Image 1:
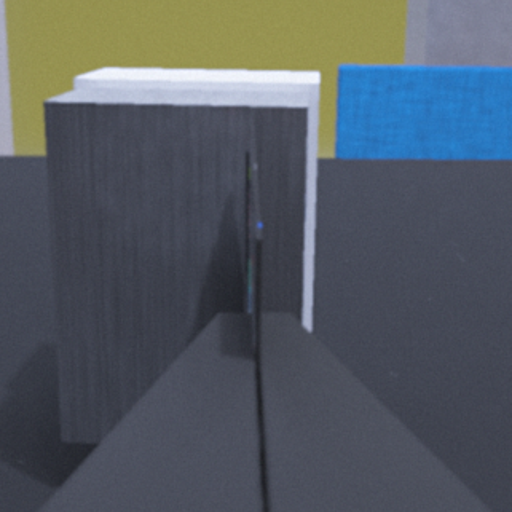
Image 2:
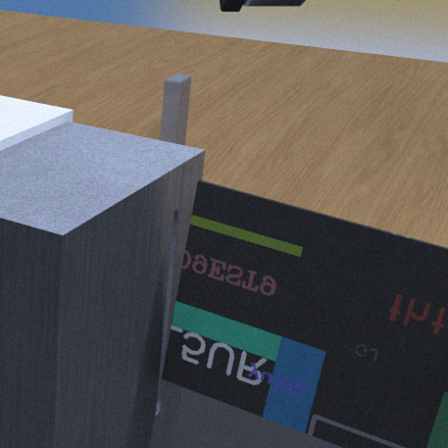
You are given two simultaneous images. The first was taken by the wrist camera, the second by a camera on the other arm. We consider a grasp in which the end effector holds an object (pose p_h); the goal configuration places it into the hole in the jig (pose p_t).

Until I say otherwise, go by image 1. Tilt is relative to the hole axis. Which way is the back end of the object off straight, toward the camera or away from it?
Away from the camera, by 3.2°.
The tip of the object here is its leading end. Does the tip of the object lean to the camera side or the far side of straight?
It leans to the camera side, by 3.2°.
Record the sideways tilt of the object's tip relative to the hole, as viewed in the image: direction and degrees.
Left, 6.0°
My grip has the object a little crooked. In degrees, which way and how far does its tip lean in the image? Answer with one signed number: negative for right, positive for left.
6.0°
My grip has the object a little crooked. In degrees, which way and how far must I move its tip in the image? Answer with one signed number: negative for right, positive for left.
-6.0°
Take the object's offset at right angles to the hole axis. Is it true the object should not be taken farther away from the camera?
No
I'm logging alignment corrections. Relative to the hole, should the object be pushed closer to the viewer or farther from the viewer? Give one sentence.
It should be pushed farther from the viewer.
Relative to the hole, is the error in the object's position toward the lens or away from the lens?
Toward the lens
